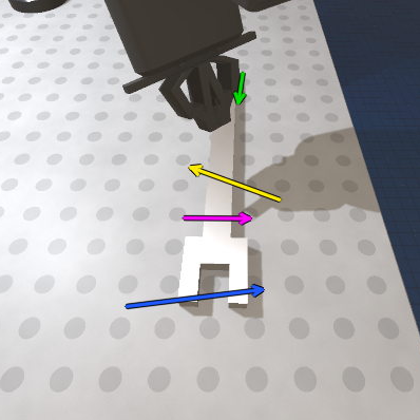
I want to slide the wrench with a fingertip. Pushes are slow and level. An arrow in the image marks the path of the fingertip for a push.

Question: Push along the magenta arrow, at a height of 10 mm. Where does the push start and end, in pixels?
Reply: From (184, 218) to (249, 218)

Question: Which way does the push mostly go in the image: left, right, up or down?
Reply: right

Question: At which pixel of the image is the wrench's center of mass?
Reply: (220, 173)

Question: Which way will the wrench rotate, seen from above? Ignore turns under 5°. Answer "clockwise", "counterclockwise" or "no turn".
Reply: counterclockwise
